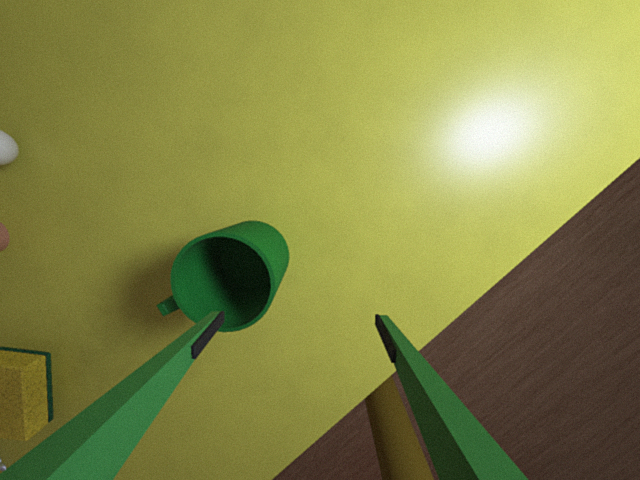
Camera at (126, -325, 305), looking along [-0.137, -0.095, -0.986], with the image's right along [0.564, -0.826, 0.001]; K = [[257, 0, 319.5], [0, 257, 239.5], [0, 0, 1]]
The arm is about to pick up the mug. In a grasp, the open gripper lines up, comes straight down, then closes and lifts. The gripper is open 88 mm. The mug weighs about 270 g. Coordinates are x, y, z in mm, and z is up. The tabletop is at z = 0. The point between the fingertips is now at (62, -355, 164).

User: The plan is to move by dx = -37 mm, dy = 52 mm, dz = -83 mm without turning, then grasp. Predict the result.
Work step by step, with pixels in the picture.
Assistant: Open fingertips: (187, 275) and (284, 277)
Their height above the table: 80 mm
Way in: a finger hits the mug at (172, 286).
Answer: A finger hits the mug on the way in.
